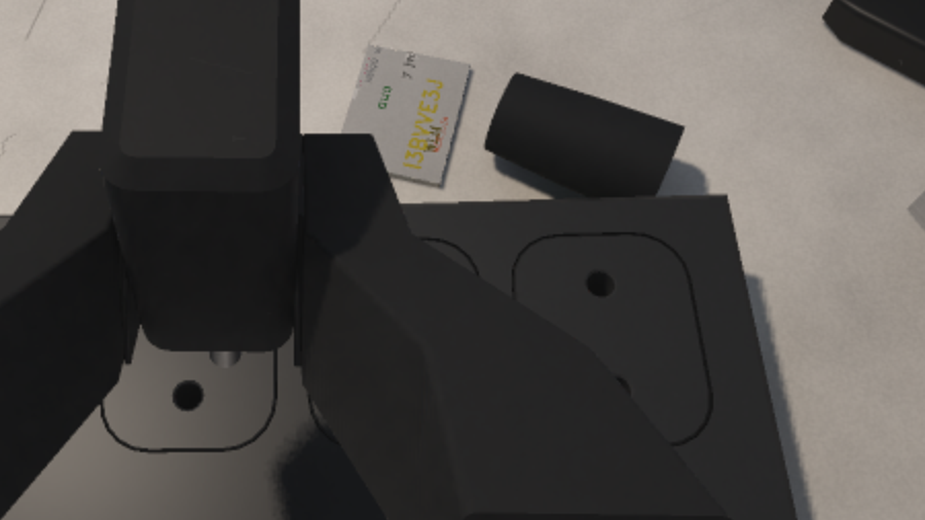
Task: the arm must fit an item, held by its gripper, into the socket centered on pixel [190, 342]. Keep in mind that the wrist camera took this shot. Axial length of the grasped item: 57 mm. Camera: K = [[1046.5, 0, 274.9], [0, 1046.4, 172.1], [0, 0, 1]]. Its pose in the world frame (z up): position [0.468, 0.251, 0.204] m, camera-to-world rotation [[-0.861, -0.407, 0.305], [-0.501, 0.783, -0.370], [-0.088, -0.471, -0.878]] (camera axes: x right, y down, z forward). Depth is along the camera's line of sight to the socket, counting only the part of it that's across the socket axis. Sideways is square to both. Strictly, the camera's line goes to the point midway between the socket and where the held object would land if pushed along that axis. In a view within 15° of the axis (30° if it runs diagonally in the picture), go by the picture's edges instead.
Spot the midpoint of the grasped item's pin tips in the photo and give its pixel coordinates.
(228, 290)
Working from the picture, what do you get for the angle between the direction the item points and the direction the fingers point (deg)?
56.4°
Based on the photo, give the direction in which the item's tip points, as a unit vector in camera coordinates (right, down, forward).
[0.00, 0.53, 0.85]
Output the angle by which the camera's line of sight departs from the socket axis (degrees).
21.3°
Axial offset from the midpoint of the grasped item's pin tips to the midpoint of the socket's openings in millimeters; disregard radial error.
39.6 mm
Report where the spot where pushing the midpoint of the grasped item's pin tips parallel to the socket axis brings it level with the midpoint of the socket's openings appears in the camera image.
(257, 375)
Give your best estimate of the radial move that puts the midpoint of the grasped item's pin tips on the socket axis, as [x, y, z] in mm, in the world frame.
[13.4, 0.6, 0.0]
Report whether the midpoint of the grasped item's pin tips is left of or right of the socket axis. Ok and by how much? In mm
right, 8.5 mm
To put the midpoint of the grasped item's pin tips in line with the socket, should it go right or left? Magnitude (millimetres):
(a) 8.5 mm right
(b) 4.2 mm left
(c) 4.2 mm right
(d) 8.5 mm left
d
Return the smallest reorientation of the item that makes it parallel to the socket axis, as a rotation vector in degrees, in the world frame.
[-6, 2, 0]
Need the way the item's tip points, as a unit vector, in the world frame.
[0.04, 0.10, -0.99]
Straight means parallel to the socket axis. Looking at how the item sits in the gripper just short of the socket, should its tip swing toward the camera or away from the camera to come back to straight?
Its tip should swing 1.6° away from the camera.
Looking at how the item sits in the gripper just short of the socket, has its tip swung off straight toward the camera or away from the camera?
Its tip has swung 1.6° toward the camera.
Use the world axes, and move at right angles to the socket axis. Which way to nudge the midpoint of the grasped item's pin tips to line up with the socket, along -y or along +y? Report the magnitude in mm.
+y, 0.6 mm
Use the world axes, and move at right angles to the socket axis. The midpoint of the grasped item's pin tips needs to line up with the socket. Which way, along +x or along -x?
+x
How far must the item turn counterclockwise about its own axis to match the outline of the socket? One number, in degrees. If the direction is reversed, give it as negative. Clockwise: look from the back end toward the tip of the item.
0.0
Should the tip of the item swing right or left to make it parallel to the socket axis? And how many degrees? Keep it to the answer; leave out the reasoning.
right, 6.1°
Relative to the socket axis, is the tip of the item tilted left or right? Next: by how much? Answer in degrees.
left, 6.1°
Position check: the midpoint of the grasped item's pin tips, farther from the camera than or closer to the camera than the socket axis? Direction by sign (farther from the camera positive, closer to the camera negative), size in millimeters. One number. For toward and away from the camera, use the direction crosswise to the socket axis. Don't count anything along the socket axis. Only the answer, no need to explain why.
-10.4
